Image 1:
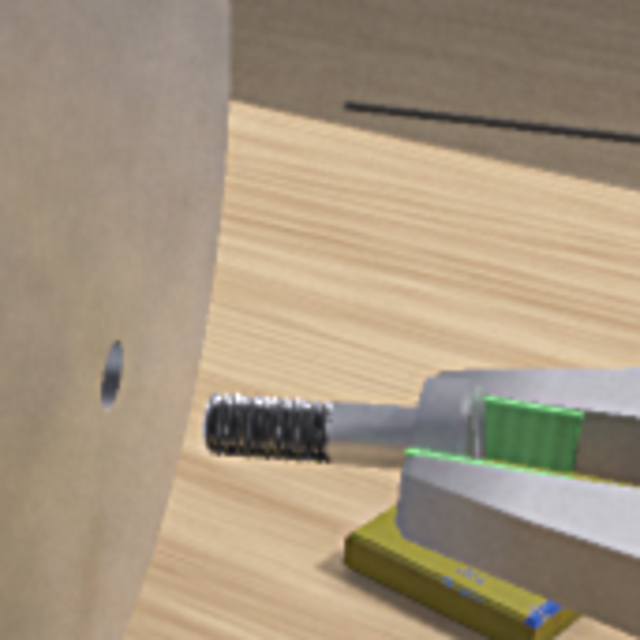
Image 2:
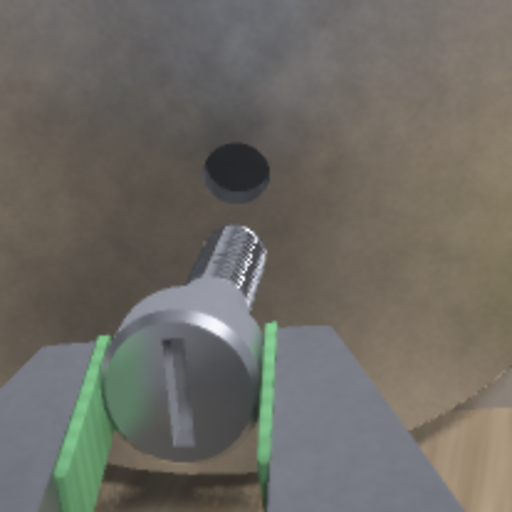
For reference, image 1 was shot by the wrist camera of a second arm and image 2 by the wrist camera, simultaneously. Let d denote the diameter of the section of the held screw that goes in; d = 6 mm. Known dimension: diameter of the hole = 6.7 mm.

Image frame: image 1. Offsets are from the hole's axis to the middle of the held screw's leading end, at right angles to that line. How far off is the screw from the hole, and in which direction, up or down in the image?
2.9 mm down
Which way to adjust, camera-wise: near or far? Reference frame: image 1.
Near.
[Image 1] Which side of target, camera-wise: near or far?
Far.
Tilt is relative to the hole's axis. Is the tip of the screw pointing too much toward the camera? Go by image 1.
No
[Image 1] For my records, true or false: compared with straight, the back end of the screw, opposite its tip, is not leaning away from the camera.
True
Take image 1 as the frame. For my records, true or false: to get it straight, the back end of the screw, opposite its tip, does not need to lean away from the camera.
False
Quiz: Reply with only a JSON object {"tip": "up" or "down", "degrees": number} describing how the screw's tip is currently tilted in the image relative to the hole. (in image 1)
{"tip": "down", "degrees": 6}
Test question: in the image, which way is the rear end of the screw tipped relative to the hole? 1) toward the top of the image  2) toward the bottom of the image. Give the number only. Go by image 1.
1
